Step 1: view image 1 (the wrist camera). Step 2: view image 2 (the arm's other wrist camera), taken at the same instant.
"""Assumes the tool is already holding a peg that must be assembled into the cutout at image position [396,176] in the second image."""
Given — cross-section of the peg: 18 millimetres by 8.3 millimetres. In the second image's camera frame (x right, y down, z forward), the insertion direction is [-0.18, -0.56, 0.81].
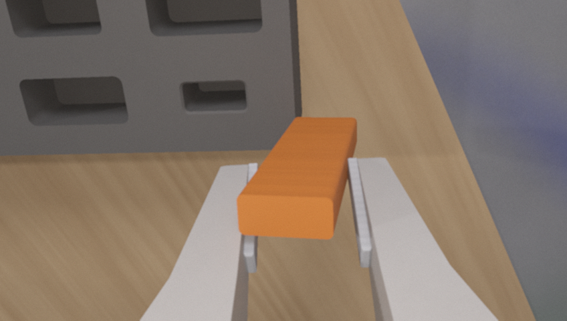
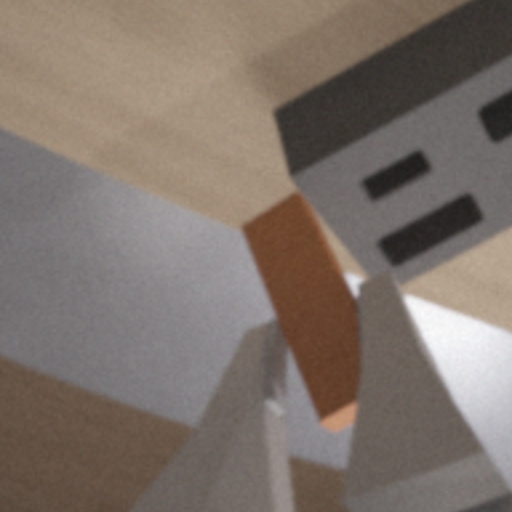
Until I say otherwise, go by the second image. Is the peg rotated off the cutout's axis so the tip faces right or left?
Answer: Left
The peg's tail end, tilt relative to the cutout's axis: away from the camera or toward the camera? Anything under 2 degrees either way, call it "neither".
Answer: Away
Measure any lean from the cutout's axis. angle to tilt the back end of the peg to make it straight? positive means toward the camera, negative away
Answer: +6°
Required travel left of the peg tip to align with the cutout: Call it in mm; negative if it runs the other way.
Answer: -33.3
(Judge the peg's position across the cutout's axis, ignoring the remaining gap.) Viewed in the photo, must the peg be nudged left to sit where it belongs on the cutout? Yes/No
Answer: No
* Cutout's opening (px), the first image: [214, 97]
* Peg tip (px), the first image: [325, 131]
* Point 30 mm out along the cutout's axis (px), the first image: [189, 138]
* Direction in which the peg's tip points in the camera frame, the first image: [0.20, -0.31, 0.93]
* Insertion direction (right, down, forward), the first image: [0.08, -0.42, 0.90]
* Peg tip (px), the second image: [275, 216]
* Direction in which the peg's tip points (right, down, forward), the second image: [-0.34, -0.58, 0.74]
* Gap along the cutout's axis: 2.7 mm
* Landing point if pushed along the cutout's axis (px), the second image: [274, 209]
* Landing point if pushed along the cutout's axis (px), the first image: [325, 127]
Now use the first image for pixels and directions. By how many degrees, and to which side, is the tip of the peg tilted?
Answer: 8° to the right
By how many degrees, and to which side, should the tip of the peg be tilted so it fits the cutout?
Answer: 8° to the left
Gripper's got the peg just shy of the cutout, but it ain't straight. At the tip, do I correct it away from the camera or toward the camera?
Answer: Toward
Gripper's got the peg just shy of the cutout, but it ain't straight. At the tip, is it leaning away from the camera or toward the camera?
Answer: Away
